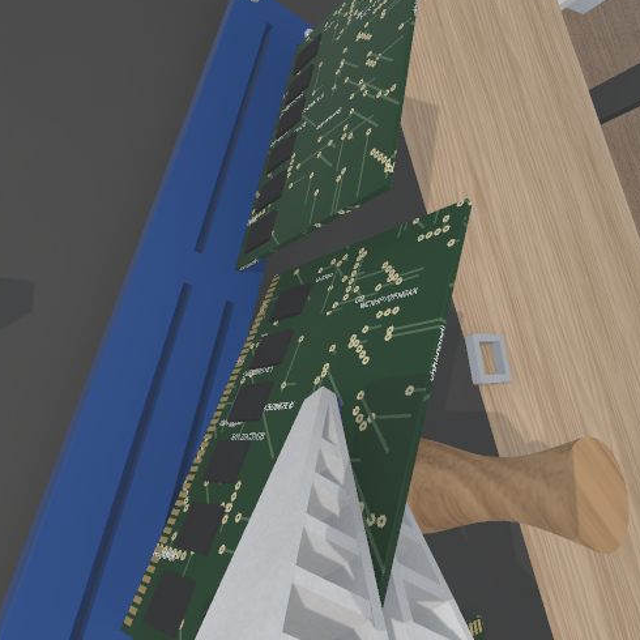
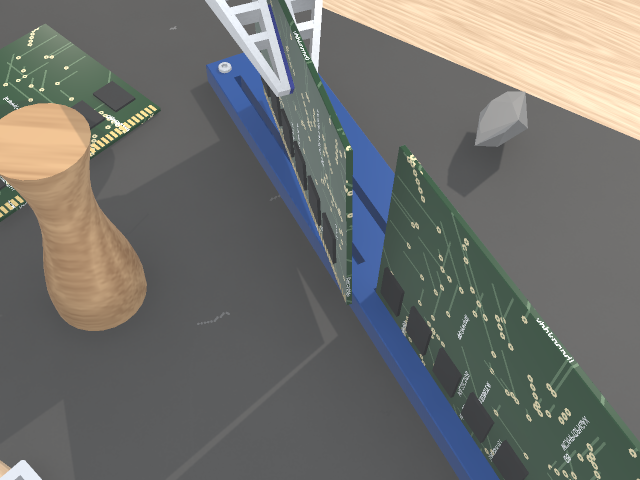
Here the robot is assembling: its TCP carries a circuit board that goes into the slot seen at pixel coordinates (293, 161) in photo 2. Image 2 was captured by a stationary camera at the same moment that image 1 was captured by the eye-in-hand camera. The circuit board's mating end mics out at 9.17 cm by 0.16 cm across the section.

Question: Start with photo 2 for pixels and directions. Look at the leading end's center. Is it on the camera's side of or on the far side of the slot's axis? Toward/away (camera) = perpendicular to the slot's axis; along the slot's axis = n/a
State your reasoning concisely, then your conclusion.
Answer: Photo 2: leading end at (303, 187), slot at (293, 161)
Photo 1: leading end at (212, 423), slot at (183, 475)
Let g be the gap along the axis, d the offset away from photo 2's camera, and s the offset to the right in photo 2
s ≈ 3.2 mm
In photo 2 it looks -8.7 mm out along the axis: 0.66 g + 0.75 d - 0.01 s = -8.7
In photo 1 it looks 5.7 mm out along the axis: 0.39 g - 0.55 d - 0.74 s = 5.7
Solving: g = 2.0 mm, d = -13.3 mm
Answer: Camera's side
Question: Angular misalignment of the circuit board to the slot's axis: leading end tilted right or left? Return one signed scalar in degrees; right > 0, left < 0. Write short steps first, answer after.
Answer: Leading end at (303, 187)
50 mm back along its center line: (294, 75)
If it were straight, that would be at (304, 71)
The difference has a component of 10.1 px left
At about 3.69 px/mm, that's 10.1 / 3.69 = 2.7 mm
Its back end leans asin(2.7 / 50) = 3° that way, so its leading end points right
Answer: +3
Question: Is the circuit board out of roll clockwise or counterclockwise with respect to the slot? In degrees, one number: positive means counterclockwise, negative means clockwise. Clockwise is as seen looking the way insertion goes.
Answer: -10
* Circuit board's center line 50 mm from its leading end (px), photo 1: (343, 415)
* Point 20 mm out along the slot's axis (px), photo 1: (219, 478)
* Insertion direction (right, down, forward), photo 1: [-0.55, 0.29, 0.78]
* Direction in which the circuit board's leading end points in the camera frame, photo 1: [-0.60, 0.26, 0.75]
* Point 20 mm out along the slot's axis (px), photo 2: (293, 119)
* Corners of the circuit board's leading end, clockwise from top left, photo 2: (265, 96), (269, 95), (349, 297), (344, 299)
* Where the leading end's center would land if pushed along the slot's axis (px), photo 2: (303, 191)
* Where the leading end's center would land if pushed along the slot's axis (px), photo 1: (209, 424)
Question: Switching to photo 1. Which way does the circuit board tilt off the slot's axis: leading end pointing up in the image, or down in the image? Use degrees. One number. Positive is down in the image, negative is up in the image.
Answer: -1
